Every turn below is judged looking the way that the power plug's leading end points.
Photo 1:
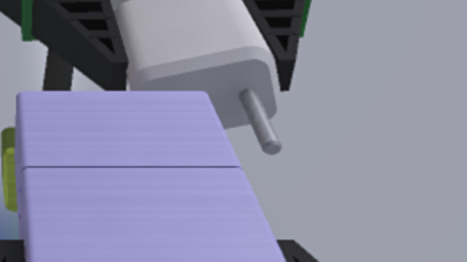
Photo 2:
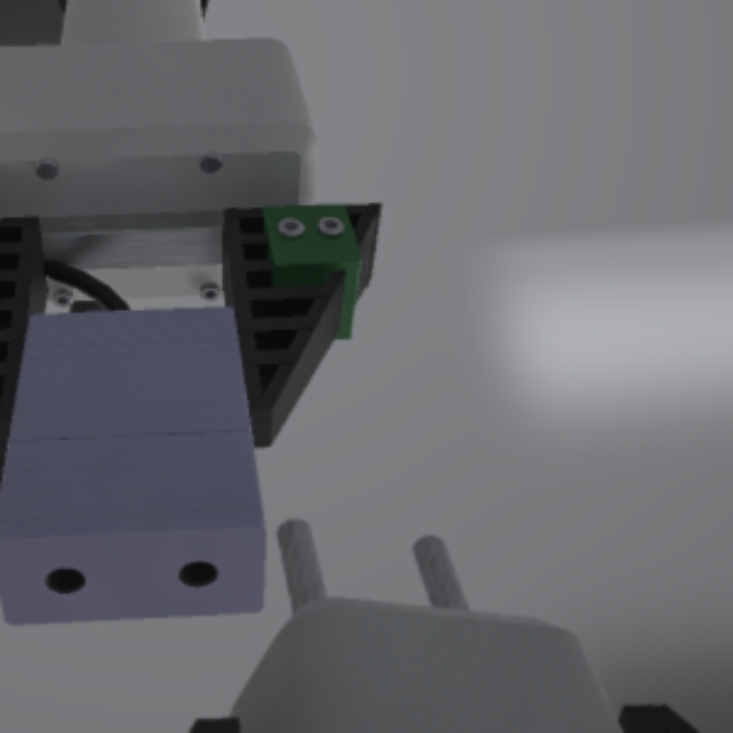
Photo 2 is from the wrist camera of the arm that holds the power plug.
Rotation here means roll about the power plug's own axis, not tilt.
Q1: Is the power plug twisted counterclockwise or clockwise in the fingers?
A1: Clockwise

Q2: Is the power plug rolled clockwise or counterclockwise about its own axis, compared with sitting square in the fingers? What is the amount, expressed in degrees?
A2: Clockwise, 19°
